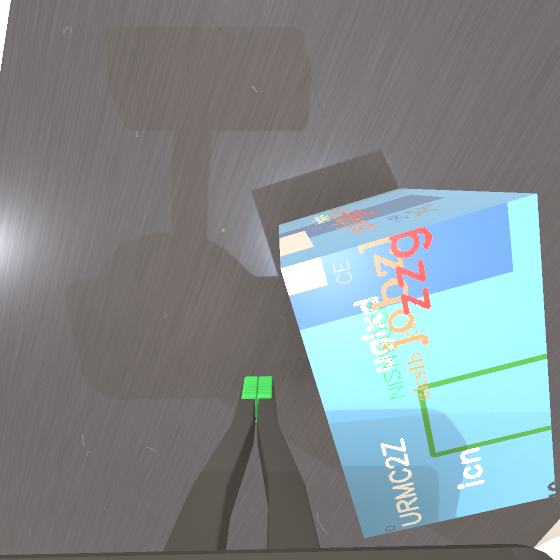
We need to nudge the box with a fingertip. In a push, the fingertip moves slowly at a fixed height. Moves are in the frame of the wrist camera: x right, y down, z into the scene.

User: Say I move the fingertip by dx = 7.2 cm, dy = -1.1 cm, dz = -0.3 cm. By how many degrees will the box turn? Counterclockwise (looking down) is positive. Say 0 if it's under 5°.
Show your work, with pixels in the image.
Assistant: The push goes from [259, 388] to [409, 367].
In the image, it goes mostly right.
The center of mass is at [385, 329]. Projected to the push's height, it's at [366, 304].
The push's line passes below the center of mass.
Pushing right, below the center of mass, turns it counterclockwise.
Answer: 49
